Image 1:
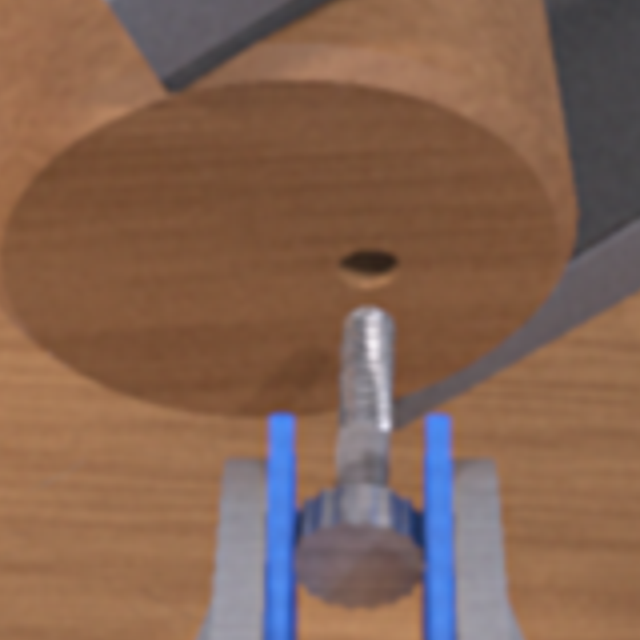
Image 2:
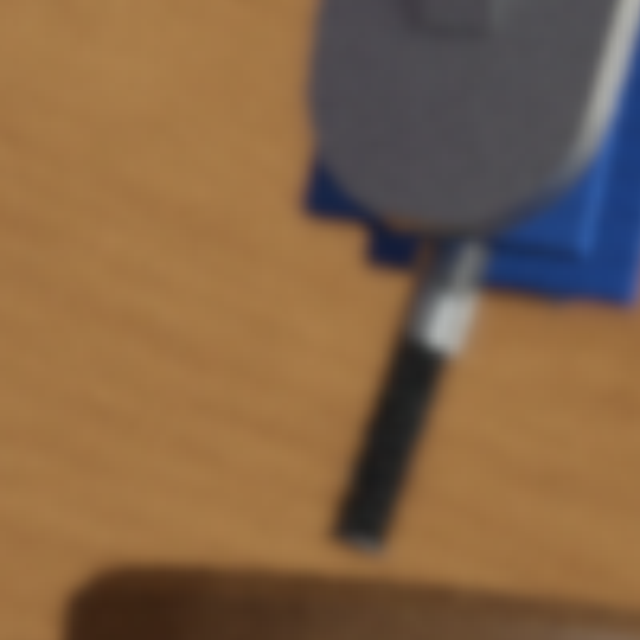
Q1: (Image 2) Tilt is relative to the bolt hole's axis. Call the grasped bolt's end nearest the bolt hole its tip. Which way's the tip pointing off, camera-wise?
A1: Toward the camera.
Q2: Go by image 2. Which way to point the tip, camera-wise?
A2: Away from the camera.
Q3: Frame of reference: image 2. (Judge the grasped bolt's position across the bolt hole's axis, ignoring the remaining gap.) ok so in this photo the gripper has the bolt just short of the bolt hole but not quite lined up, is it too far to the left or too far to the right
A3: too far to the left
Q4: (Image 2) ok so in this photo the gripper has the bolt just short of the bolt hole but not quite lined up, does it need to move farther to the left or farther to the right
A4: farther to the right
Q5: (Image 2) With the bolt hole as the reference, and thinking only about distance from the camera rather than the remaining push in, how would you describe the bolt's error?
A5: Further from the camera than the target
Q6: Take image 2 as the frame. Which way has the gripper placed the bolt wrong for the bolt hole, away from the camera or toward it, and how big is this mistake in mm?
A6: Away from the camera, 1.1 mm.
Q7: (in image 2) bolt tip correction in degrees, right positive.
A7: 13
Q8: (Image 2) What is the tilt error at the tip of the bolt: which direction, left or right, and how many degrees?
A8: Left, 13°
